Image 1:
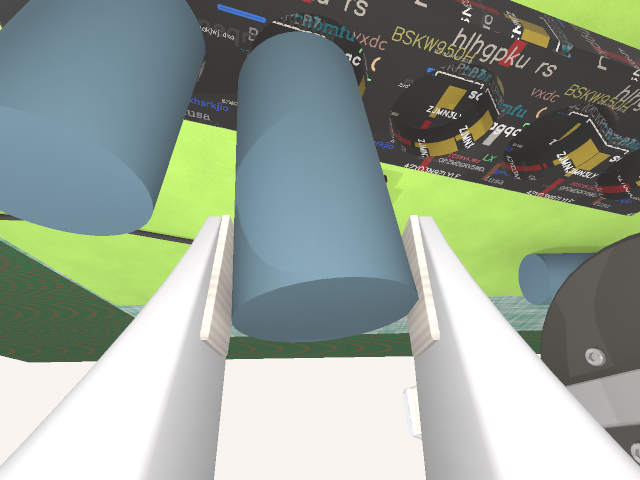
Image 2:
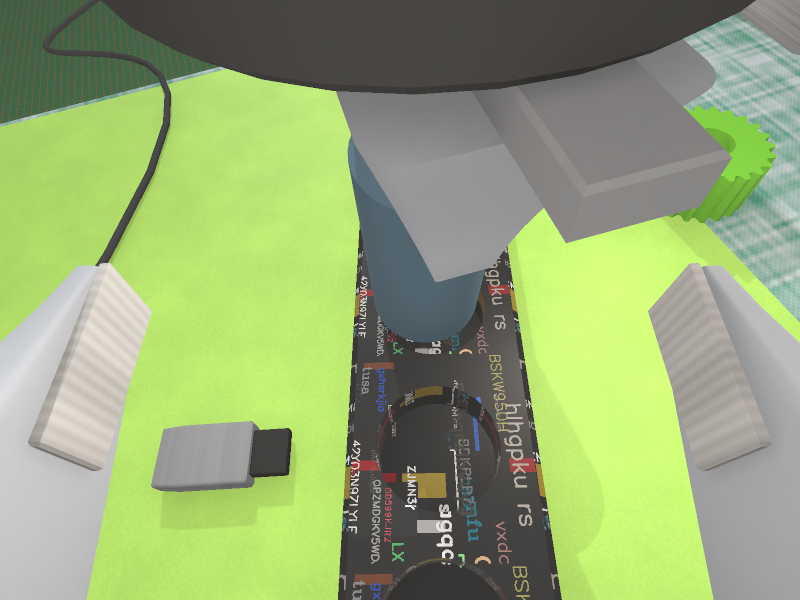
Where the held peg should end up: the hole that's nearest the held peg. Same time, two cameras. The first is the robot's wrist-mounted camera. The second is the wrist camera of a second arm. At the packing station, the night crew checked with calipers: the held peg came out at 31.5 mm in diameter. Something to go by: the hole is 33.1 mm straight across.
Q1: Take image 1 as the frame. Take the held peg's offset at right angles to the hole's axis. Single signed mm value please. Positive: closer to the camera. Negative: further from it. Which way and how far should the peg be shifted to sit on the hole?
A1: 1.5
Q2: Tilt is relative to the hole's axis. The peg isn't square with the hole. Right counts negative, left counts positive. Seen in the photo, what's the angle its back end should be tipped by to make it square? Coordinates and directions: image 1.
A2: 6°
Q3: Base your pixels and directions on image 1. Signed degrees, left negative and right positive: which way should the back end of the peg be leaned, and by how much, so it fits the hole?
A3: -6°
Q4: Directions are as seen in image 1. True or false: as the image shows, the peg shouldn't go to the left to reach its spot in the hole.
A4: True
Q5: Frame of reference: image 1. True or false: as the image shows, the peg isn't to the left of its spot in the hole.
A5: False
